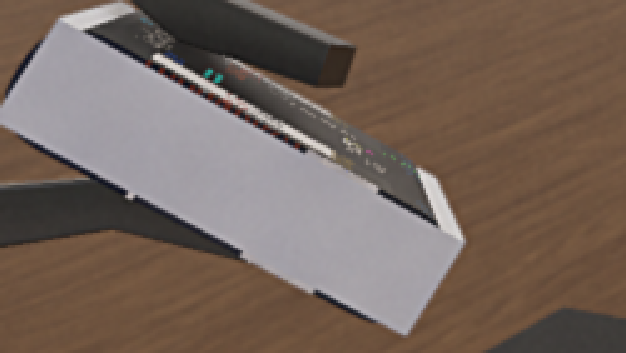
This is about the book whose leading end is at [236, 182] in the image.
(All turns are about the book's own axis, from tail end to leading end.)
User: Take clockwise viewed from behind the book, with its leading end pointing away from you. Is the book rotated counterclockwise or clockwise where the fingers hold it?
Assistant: Counterclockwise

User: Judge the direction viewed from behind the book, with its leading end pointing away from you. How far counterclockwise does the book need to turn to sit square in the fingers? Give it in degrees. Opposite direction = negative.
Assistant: -13
